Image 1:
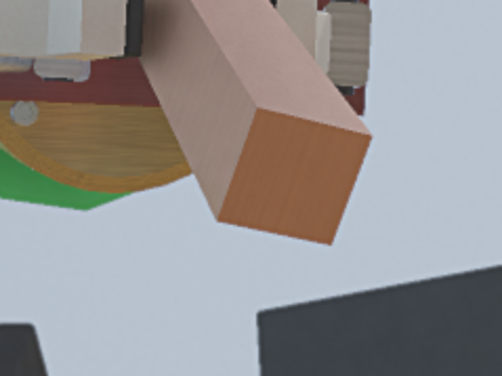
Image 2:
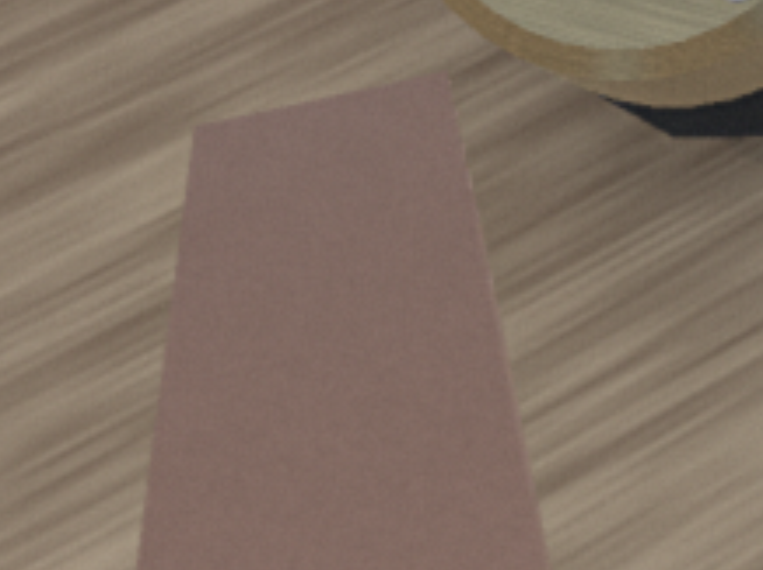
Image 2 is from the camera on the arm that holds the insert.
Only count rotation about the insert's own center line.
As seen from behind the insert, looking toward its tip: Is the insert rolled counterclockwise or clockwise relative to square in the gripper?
counterclockwise
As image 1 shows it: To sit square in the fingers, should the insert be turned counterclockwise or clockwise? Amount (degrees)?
counterclockwise, 12°
